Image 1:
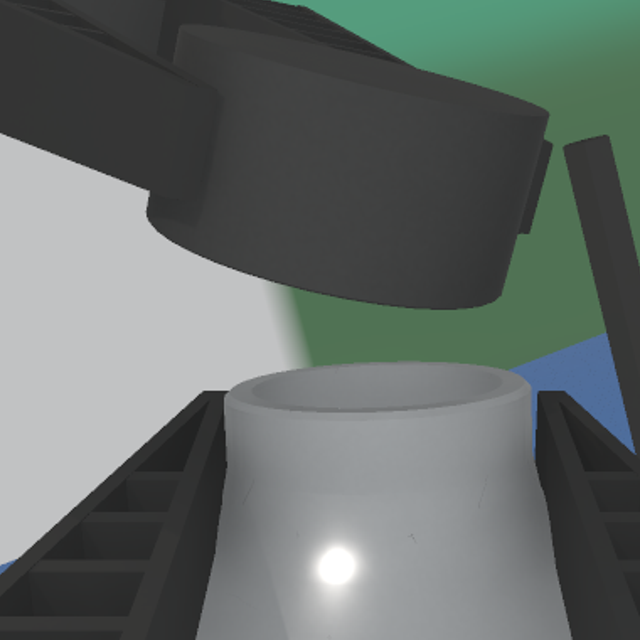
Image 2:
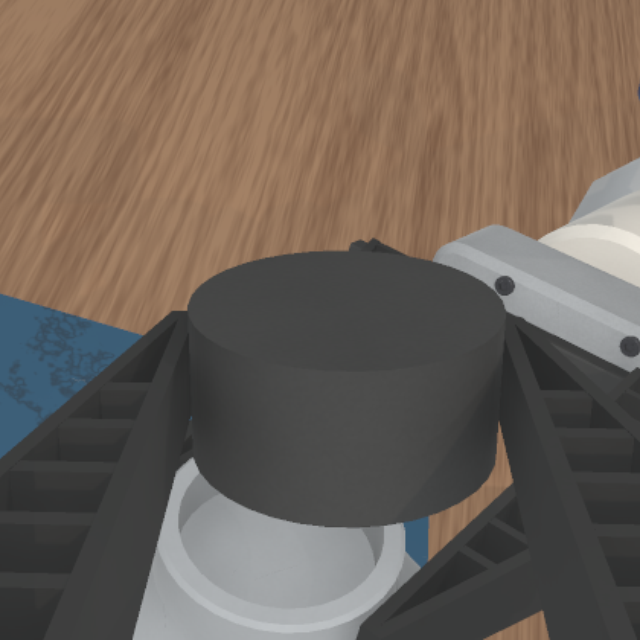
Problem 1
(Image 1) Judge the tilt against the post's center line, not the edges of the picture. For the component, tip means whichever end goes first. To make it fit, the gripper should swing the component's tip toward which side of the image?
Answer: Right

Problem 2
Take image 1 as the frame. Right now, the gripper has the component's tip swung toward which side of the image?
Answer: Left

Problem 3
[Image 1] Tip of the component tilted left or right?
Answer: Left

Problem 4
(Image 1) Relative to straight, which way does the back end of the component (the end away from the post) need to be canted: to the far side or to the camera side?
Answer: Far side

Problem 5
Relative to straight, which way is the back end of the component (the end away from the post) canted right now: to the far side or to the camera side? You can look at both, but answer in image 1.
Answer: Camera side

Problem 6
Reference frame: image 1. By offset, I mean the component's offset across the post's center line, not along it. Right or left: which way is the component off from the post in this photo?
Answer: It's off to the left.

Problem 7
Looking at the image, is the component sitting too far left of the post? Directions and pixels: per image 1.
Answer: Yes

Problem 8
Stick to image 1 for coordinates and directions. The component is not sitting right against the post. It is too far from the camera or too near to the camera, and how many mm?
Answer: Too near to the camera, by 4.5 mm.

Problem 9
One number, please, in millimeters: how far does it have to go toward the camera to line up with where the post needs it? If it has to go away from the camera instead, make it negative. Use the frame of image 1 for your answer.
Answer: -4.5 mm
